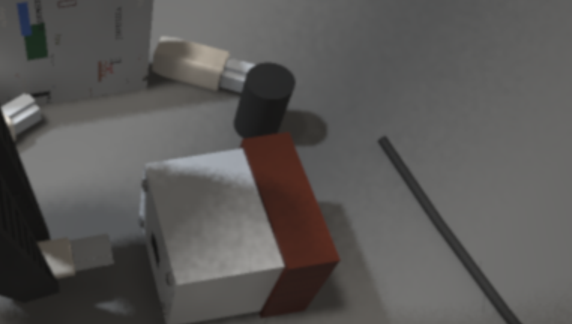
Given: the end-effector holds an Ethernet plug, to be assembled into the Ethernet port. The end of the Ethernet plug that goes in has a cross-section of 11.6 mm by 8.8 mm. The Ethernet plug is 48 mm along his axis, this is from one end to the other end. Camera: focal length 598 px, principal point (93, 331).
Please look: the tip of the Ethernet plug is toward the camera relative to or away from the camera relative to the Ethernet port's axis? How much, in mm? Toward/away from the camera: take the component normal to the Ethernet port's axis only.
Hard to tell from this view: somewhere between 1.0 mm toward and 12.0 mm away. A closer look or another angle would help.
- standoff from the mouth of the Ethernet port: 16.8 mm
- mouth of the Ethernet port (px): (155, 249)

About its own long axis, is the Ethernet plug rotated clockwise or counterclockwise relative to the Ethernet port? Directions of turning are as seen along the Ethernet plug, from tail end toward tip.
clockwise

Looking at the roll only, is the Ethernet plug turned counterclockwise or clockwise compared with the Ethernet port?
clockwise
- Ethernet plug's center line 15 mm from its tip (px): (71, 256)

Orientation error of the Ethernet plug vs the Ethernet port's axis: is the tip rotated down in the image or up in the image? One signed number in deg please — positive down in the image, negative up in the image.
-1
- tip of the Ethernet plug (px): (109, 248)
